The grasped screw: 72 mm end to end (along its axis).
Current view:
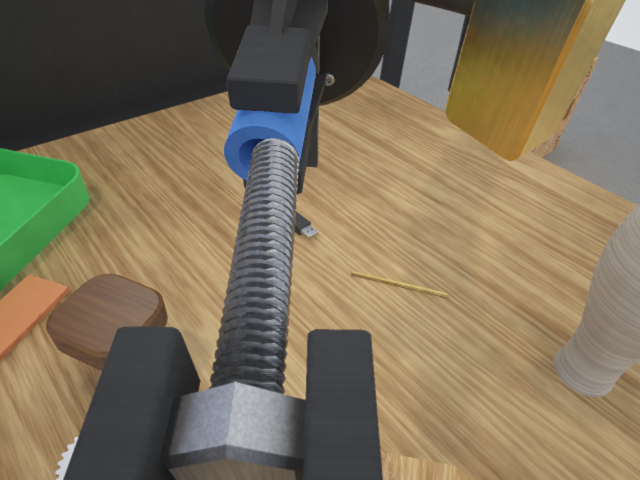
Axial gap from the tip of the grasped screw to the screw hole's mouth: 0.78 cm
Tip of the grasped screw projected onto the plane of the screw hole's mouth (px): (280, 137)
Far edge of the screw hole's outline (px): (257, 174)
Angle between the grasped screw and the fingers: 0.0°
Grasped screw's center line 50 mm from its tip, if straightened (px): (231, 341)
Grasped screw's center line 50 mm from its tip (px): (253, 335)
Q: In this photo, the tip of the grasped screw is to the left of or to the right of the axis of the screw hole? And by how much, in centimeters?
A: Right, 0.33 cm
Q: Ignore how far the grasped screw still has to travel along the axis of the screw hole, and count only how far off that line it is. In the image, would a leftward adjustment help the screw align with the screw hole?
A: Yes
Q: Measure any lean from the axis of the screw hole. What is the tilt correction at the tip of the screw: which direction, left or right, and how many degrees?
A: Right, 3.9°
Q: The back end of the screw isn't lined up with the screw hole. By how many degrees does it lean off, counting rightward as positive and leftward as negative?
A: +3.9°
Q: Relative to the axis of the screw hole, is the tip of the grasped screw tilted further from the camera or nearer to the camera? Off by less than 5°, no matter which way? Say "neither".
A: neither
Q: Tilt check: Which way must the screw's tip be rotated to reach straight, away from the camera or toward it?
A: The tip must be rotated 4.0° toward the camera.
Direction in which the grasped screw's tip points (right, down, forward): [0.01, -0.74, 0.68]
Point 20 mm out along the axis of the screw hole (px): (247, 211)
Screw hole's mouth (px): (261, 157)
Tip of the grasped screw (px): (275, 157)
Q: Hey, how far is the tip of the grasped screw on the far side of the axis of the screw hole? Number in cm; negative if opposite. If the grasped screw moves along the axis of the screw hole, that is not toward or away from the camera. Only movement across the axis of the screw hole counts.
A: -0.82
